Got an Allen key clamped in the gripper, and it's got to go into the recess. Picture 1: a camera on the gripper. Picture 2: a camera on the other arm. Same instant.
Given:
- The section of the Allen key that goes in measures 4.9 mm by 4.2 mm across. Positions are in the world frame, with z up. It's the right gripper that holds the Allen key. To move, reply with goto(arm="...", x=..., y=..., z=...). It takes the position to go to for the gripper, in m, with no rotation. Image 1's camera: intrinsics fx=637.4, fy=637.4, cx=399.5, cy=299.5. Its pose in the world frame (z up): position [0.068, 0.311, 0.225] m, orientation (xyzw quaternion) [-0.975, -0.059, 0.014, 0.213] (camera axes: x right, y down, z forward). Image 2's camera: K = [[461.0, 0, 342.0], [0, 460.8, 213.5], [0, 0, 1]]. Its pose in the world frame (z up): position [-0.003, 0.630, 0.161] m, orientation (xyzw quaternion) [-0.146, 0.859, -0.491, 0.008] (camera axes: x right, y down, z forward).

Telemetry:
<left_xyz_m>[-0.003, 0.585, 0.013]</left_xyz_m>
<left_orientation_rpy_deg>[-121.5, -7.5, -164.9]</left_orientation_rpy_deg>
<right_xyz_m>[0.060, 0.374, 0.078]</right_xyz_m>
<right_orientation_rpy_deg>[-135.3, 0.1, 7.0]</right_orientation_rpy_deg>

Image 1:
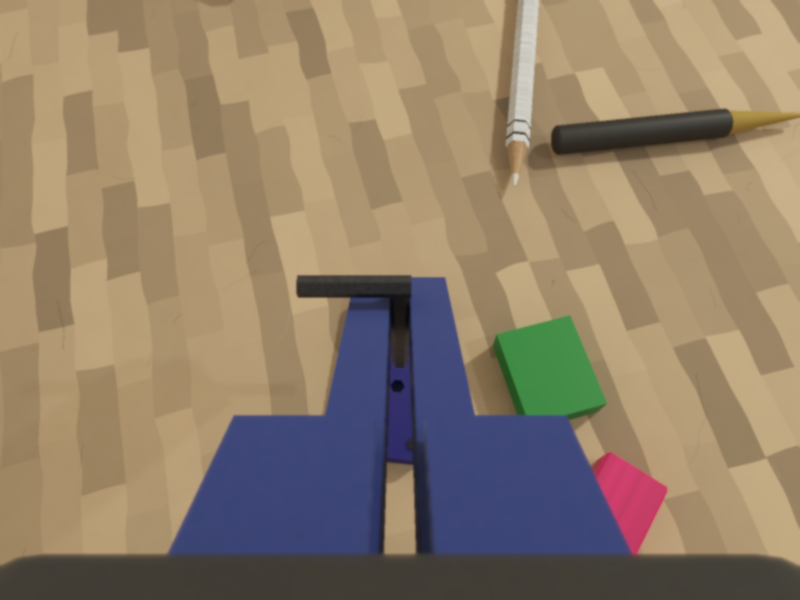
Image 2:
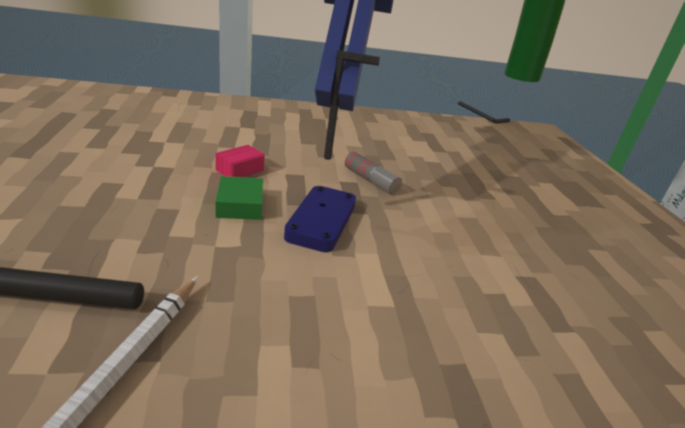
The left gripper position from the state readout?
[-0.003, 0.585, 0.013]
